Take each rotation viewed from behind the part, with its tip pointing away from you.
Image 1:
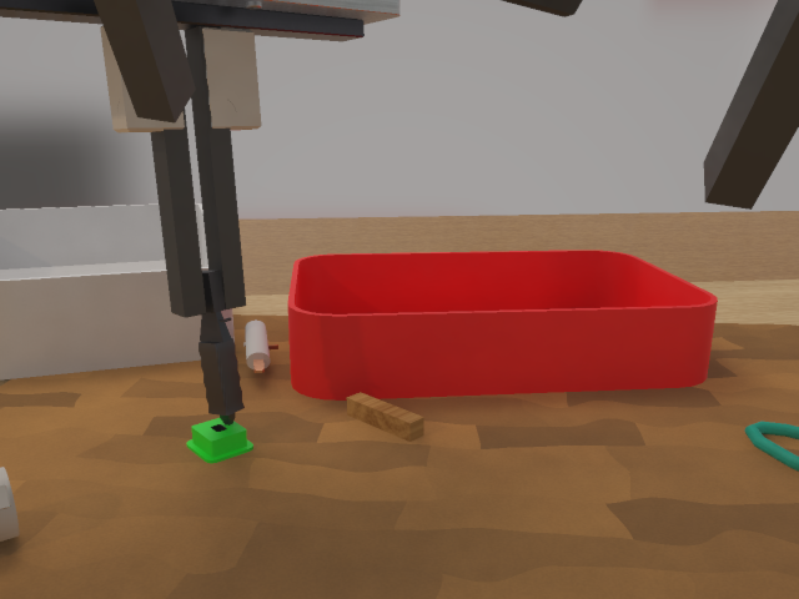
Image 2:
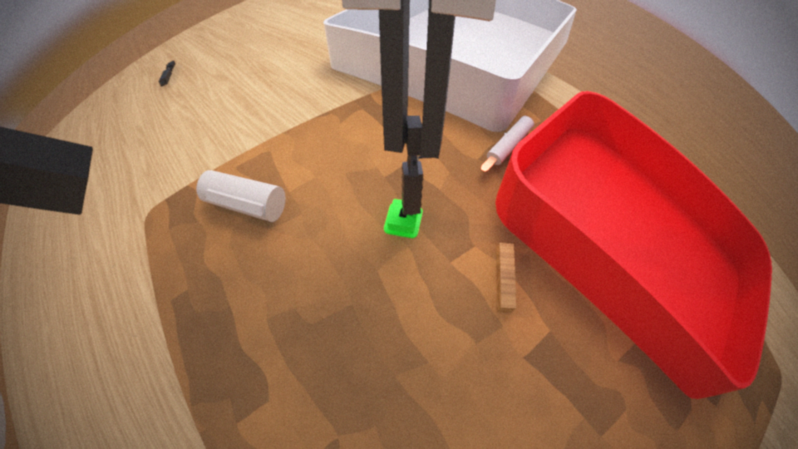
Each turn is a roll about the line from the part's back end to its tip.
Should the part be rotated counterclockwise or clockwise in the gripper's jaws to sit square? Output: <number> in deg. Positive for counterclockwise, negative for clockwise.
-16.7
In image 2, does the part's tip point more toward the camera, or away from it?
Away
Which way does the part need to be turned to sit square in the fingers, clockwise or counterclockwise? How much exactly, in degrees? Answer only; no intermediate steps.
Clockwise, 16.7°
